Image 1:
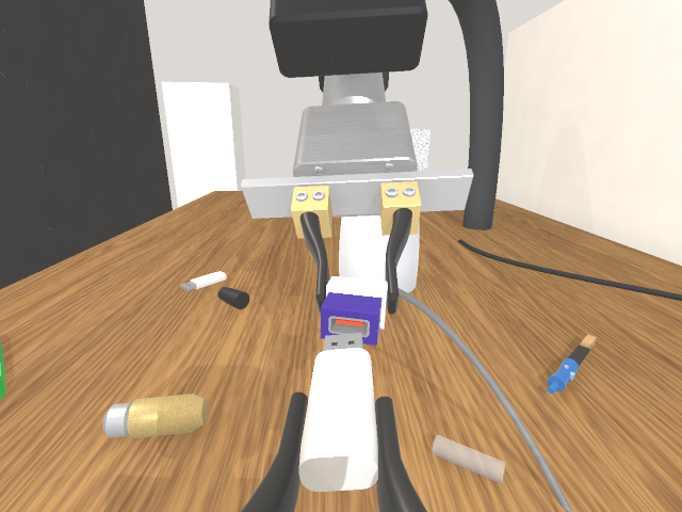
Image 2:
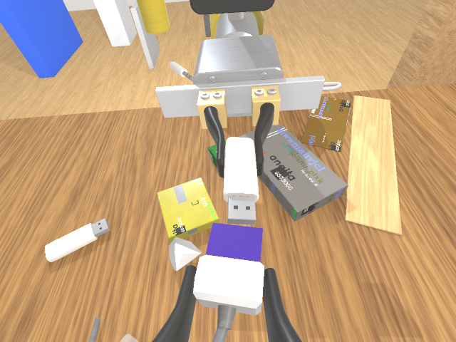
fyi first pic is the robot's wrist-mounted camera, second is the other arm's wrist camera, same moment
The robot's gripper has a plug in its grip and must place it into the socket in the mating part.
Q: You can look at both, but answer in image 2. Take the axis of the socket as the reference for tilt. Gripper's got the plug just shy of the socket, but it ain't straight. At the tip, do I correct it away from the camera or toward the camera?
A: Away
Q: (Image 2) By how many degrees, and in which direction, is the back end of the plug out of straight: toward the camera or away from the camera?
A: 2°, away from the camera
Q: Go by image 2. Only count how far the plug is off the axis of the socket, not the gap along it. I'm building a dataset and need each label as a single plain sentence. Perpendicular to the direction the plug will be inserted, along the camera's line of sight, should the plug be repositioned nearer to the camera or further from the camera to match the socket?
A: It should be repositioned nearer to the camera.
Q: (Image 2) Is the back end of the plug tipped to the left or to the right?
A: left
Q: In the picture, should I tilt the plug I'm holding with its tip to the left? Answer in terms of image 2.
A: Yes
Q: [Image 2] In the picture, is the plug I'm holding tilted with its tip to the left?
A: No
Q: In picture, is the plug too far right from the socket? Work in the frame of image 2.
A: Yes
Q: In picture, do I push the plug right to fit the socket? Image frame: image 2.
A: No
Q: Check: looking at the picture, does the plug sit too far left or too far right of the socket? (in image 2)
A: Too far right
